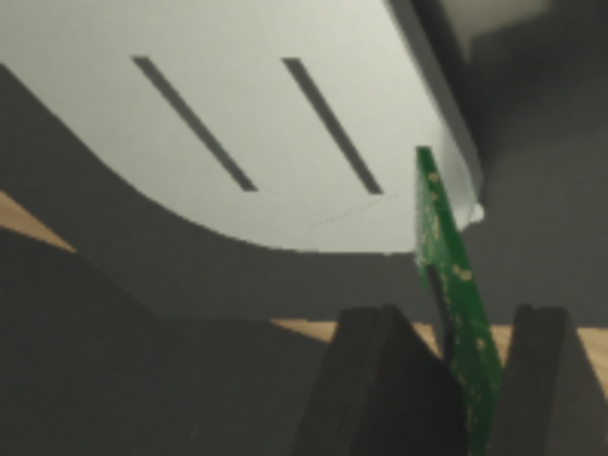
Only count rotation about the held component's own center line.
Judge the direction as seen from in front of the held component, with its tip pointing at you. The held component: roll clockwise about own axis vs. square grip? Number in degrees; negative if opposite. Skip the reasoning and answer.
-23
